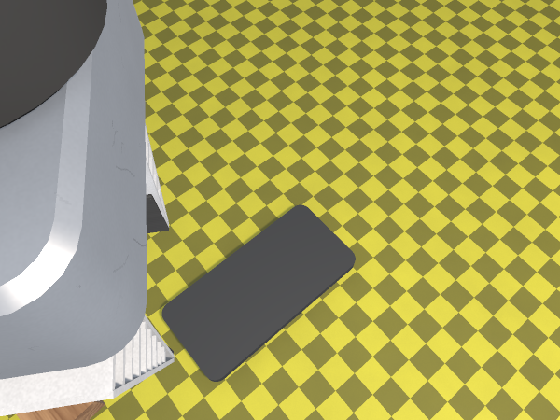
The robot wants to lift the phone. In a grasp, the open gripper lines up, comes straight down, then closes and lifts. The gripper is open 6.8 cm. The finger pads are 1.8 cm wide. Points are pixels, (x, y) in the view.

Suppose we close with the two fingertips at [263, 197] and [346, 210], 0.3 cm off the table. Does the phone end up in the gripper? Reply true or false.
false
